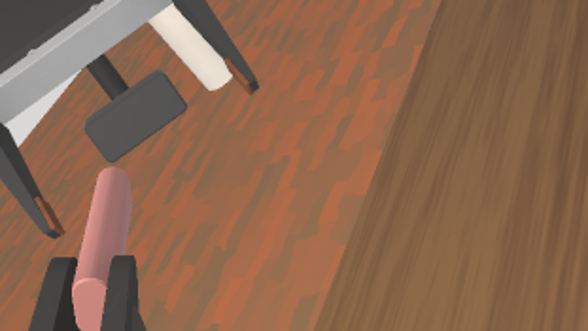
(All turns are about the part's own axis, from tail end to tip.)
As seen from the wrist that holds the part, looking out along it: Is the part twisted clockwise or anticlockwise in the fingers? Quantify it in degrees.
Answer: 0.0 degrees
